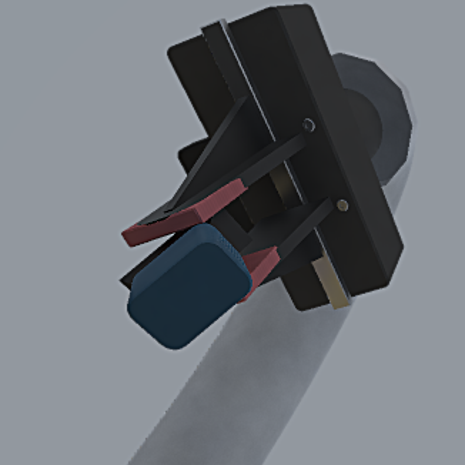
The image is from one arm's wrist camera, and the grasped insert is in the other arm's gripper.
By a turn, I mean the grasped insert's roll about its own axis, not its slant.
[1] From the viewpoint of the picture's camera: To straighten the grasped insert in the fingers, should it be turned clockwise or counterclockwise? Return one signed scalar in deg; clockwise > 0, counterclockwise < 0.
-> 16

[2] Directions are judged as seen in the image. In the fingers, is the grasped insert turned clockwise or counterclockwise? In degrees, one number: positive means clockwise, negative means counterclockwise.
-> -16
